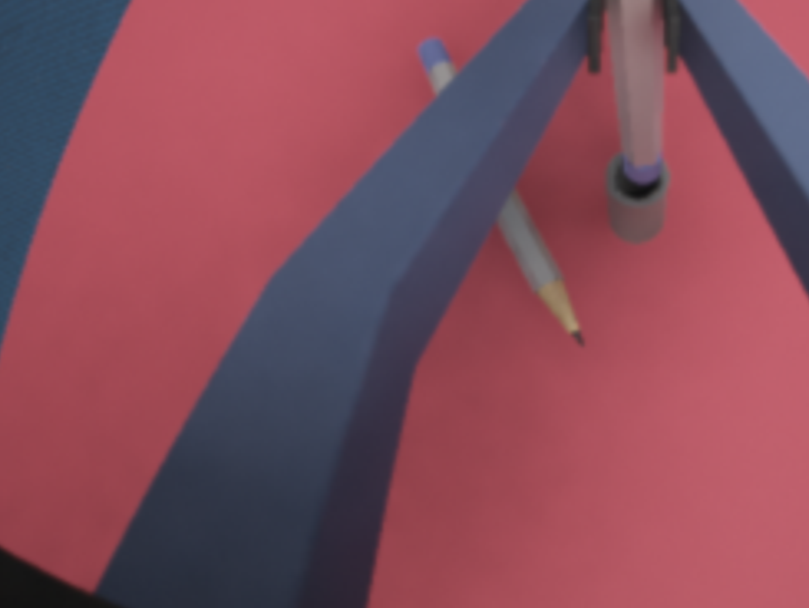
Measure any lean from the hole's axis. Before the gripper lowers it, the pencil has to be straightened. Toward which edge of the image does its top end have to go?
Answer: Right

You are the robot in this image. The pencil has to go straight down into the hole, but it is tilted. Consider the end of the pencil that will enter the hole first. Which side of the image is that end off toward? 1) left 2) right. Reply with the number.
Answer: 2

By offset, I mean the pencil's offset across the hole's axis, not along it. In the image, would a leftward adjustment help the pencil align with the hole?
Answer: Yes

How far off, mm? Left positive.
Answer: -1.4 mm
